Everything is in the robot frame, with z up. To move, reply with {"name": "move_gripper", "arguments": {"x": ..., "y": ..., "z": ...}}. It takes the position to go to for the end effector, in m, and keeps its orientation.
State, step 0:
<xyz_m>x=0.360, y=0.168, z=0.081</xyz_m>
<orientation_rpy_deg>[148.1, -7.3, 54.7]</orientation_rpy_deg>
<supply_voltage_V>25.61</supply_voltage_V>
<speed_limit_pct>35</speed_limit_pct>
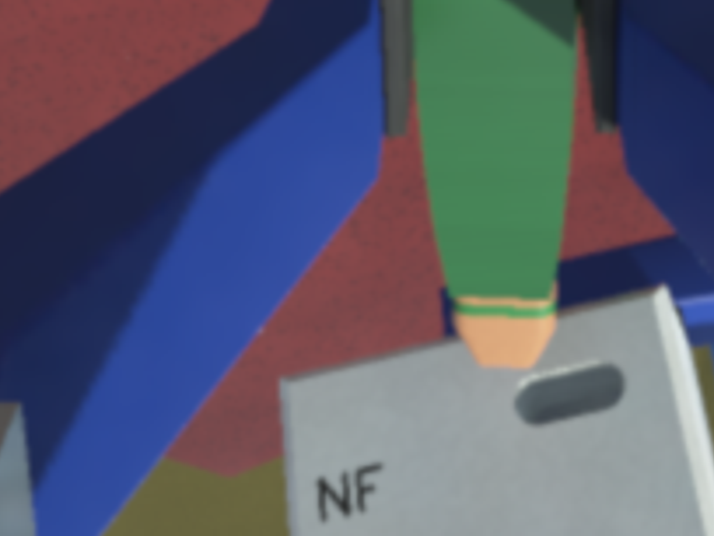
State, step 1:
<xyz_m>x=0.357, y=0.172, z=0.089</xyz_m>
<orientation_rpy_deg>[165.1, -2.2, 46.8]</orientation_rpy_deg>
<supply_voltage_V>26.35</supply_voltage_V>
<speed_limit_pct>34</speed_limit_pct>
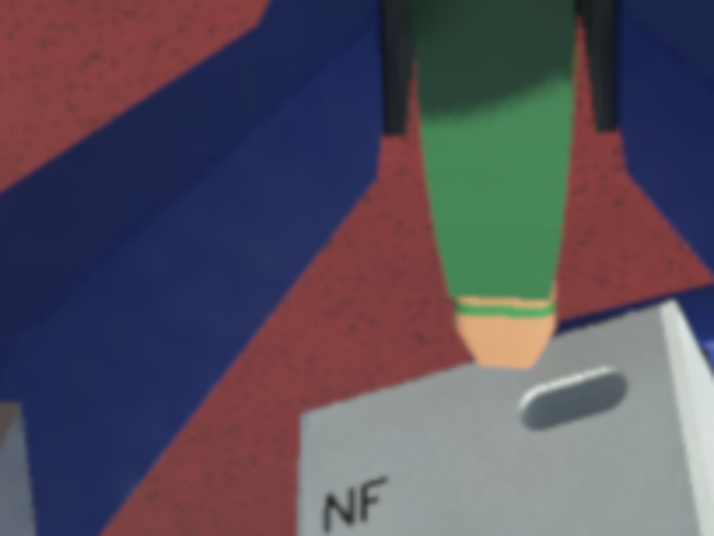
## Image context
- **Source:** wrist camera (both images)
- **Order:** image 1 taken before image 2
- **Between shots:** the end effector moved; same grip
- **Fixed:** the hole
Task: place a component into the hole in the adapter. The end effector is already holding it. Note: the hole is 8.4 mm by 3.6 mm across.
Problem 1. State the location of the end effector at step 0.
x=0.360, y=0.168, z=0.081
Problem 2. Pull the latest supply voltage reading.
26.35 V
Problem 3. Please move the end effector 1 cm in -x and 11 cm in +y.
{"name": "move_gripper", "arguments": {"x": 0.347, "y": 0.282, "z": 0.089}}
